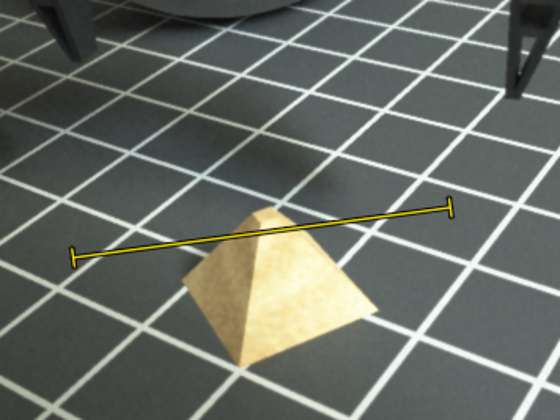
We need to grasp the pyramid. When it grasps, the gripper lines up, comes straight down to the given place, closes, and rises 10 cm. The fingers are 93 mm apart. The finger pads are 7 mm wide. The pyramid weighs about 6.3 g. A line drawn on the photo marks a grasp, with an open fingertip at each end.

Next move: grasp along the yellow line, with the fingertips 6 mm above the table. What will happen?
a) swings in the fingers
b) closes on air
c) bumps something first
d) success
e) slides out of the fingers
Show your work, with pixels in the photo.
Open fingertips: [73, 257] and [450, 207]
Way in: clear.
The fingers overlap it by 4 mm from their tips.
They meet a corner or a slope.
That's too steep for friction to hold.
Answer: e
